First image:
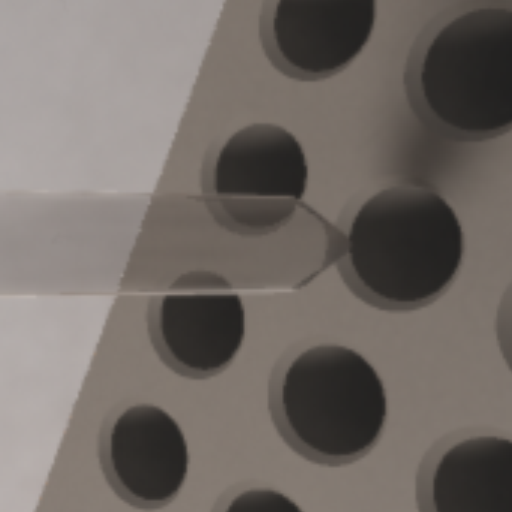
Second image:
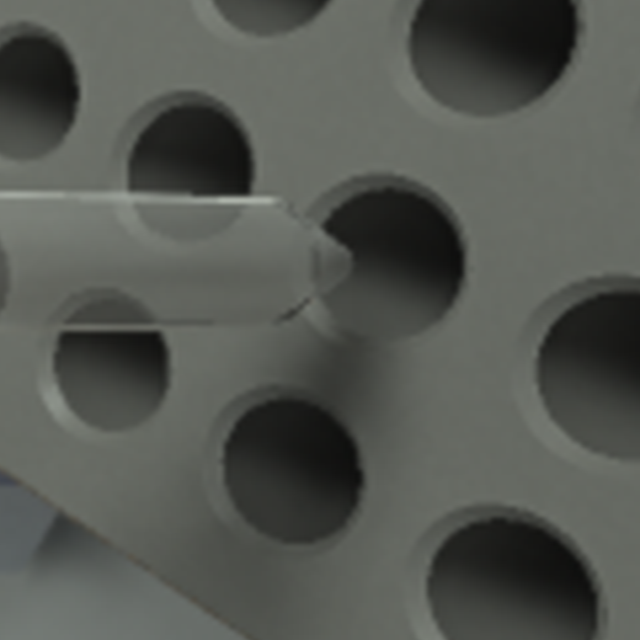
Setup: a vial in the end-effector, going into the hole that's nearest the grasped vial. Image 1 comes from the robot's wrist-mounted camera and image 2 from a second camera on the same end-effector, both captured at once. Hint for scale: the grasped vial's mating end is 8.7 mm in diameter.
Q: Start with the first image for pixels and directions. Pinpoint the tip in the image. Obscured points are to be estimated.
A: (339, 244)
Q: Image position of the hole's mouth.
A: (396, 243)
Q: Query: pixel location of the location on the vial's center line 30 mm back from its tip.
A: (96, 243)
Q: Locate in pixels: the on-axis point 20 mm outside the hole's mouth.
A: (236, 241)
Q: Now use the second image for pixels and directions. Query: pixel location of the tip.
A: (338, 262)
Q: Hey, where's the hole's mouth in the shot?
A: (376, 264)
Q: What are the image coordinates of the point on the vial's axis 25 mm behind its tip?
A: (68, 262)
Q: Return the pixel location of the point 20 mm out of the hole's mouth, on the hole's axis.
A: (184, 265)
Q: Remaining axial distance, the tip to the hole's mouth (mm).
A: 5.9 mm
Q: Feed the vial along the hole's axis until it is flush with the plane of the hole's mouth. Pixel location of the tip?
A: (392, 262)
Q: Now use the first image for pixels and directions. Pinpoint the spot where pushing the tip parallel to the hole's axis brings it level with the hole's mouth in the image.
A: (384, 244)
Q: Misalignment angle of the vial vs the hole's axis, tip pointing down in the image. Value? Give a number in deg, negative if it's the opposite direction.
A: -0.3
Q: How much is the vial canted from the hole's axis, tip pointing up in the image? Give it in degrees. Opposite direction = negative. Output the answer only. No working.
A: 0.3
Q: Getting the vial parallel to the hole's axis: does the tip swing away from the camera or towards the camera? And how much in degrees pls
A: towards, 2.4°
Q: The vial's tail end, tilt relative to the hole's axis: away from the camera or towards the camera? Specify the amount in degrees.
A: towards, 2.4°
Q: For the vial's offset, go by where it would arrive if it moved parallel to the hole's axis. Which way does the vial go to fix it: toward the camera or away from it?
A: Toward the camera, 1.1 mm.
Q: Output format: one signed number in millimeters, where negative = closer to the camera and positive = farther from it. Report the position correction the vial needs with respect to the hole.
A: -1.1
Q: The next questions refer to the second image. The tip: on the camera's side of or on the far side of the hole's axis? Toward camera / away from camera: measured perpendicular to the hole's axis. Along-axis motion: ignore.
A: camera's side
